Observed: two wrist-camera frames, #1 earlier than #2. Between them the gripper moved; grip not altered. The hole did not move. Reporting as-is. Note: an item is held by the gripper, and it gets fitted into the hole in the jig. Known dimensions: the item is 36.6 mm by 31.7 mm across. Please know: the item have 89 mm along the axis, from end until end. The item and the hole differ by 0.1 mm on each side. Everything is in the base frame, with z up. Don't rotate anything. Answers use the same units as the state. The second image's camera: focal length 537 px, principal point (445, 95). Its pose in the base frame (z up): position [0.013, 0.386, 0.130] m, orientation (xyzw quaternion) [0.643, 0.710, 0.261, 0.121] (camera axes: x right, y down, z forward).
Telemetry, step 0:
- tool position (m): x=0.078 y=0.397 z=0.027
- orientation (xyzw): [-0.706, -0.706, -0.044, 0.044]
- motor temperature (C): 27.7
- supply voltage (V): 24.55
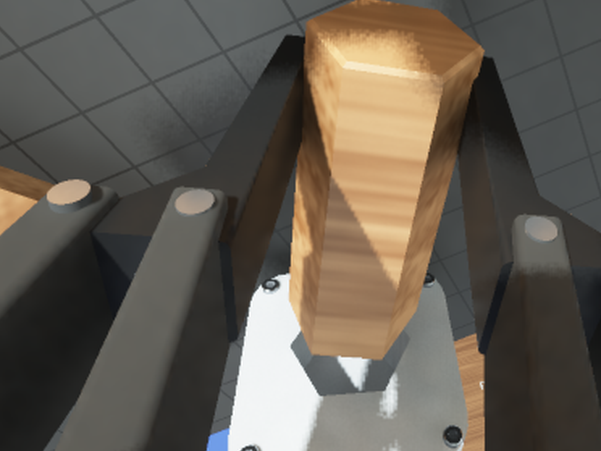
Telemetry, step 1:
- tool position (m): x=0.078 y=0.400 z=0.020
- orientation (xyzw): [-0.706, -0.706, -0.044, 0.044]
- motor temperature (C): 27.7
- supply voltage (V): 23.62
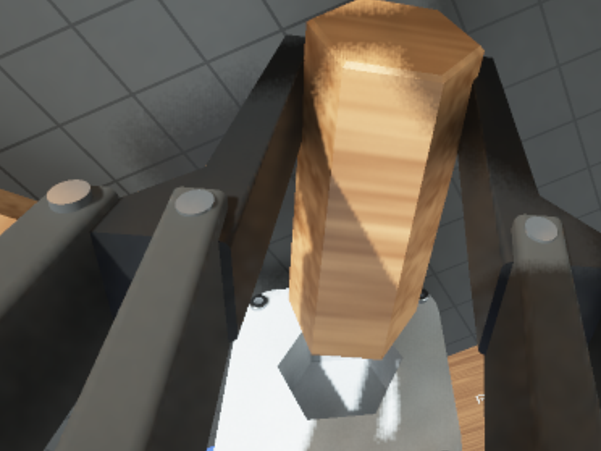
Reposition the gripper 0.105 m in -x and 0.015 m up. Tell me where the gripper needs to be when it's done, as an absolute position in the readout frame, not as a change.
x=-0.027 y=0.400 z=0.035
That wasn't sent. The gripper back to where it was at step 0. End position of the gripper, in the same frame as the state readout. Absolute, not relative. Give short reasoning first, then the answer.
Now at x=0.078 y=0.400 z=0.020
Move by x=0.000 y=-0.003 z=0.007
x: 0.078 + 0.000 = 0.078
y: 0.400 - 0.003 = 0.397
z: 0.020 + 0.007 = 0.027
Final answer: x=0.078 y=0.397 z=0.027
